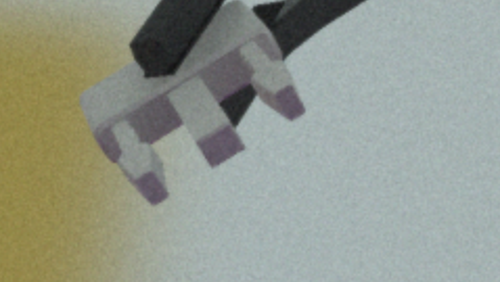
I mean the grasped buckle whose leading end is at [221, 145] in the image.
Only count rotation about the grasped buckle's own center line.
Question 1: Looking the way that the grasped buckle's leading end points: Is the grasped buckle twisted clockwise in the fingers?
No
